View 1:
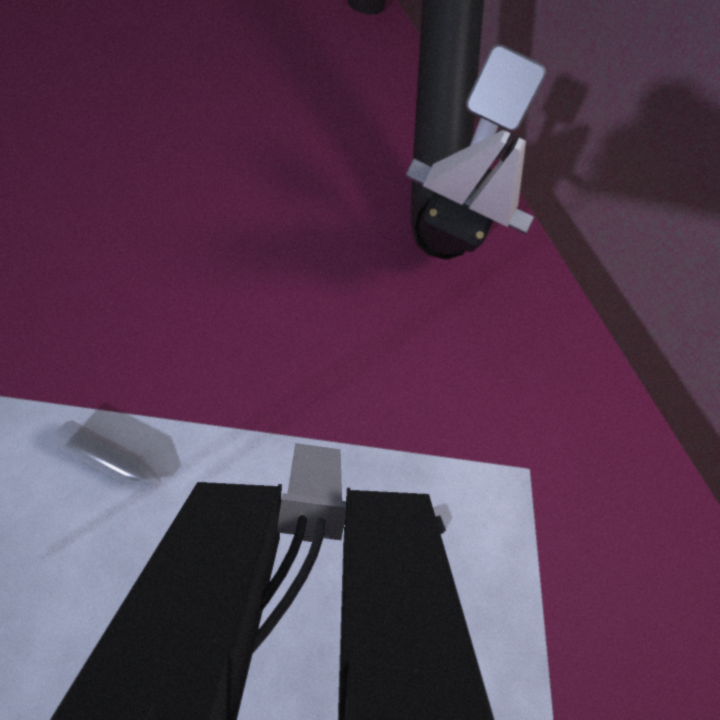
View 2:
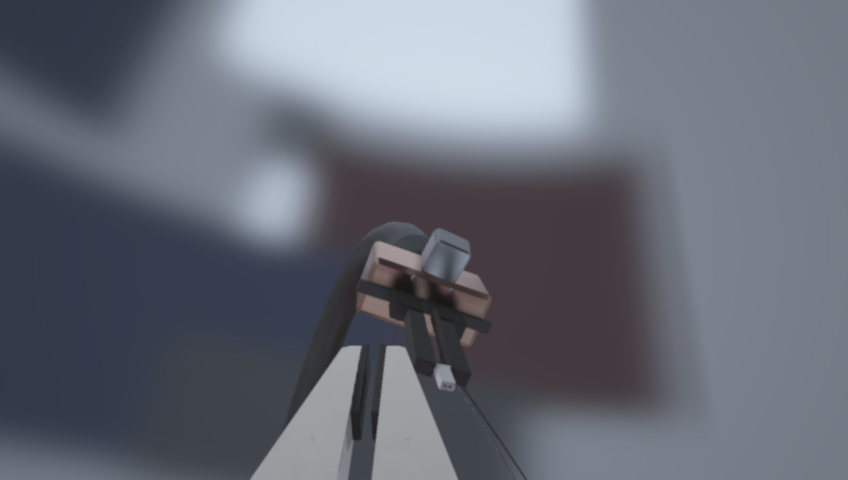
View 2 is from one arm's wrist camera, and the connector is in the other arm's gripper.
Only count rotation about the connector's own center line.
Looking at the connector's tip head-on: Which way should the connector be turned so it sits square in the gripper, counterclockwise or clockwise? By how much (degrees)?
clockwise, 6 deg
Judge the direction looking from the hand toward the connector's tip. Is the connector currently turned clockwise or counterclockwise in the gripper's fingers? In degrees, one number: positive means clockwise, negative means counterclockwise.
+6
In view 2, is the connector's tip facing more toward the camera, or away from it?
toward
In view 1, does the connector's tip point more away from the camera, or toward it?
away
